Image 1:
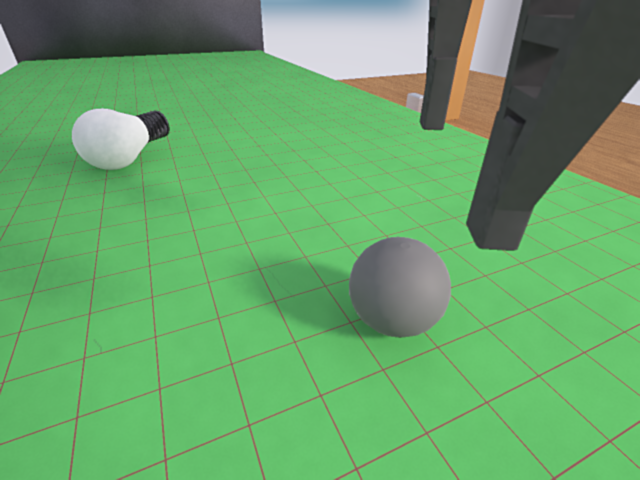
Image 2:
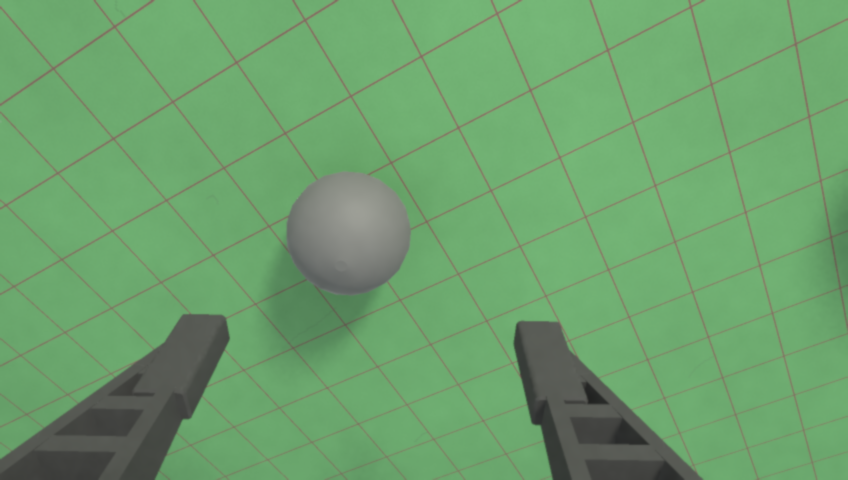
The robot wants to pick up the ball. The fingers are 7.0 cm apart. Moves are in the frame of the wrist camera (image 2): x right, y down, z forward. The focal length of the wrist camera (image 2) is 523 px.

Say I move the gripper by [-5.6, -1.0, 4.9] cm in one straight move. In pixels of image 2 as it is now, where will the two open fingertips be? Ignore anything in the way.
[116, 273] and [323, 277]

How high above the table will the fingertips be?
3.6 cm

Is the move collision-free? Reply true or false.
false
